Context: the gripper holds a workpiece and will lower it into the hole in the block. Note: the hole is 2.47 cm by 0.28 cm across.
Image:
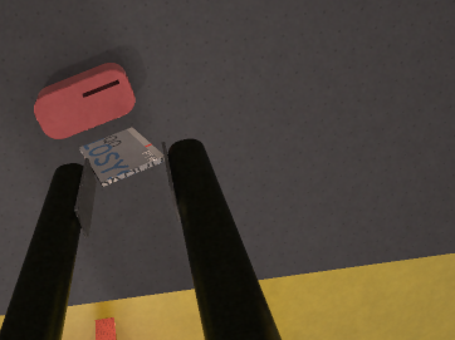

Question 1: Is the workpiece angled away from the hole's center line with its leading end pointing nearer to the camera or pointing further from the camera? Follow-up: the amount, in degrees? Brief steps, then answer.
Leading end at (106, 139)
30 mm back along its center line: (132, 168)
If it were straight, that would be at (111, 176)
The difference has a component of 2.9 px nearer to the camera
At about 2.49 px/mm, that's 2.9 / 2.49 = 1.2 mm
Its rear end leans asin(1.2 / 30) = 2° that way, so its leading end points further from the camera
Answer: 2 degrees further

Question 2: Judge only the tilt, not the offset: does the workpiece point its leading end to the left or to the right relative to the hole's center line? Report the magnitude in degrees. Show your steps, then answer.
Leading end at (106, 139)
30 mm back along its center line: (132, 168)
If it were straight, that would be at (111, 176)
The difference has a component of 21.5 px to the right
At about 2.9 px/mm, that's 21.5 / 2.9 = 7.4 mm
Its rear end leans asin(7.4 / 30) = 14° that way, so its leading end points to the left
Answer: 14 degrees left

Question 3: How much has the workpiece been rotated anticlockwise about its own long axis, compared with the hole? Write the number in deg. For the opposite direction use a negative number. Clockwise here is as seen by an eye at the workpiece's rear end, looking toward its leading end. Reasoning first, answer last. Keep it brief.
Across its leading end, its midline runs from (79, 149) to (132, 129)
Matched to the hole, that would run from (81, 152) to (131, 126)
So it's rolled about 7° clockwise
Answer: -7

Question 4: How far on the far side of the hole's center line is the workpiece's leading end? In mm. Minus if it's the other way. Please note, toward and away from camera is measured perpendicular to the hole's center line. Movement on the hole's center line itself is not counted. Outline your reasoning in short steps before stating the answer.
Leading end at (106, 139), hole at (100, 88)
Gap along the axis ≈ 82.2 mm
Pushed straight in, it lands at (99, 83)
Its miss has a component of 5.6 px nearer to the camera
Scale that way ≈ 1.54 px/mm
Offset = 5.6 / 1.54 = 3.6 mm
Answer: -3.6
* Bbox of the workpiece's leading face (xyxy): [79, 126, 133, 151]
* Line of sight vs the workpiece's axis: 27 degrees
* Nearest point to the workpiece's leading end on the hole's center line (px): (109, 146)
